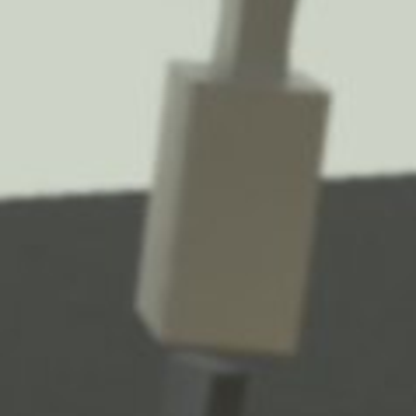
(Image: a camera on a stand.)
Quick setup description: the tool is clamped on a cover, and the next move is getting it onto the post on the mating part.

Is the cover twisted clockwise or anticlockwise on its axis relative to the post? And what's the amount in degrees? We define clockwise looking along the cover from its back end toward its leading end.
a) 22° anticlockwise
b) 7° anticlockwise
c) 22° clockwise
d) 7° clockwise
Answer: c

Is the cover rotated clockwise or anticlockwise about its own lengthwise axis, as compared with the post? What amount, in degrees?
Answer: clockwise, 22°
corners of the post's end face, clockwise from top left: (170, 353), (205, 354), (248, 373), (212, 372)
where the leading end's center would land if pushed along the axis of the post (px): (209, 363)
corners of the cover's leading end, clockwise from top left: (134, 308), (266, 320), (297, 356), (158, 344)
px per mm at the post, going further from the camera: 2.3

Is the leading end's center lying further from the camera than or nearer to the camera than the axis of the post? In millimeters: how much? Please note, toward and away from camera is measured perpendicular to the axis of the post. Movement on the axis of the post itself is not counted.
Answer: 0.0 mm

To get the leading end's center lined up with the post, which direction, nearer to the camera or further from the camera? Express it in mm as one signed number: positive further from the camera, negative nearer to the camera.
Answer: 0.0
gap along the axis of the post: 2.6 mm
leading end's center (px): (214, 331)
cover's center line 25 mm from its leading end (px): (255, 19)
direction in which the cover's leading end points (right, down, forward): [-0.09, 0.95, 0.29]
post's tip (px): (208, 363)
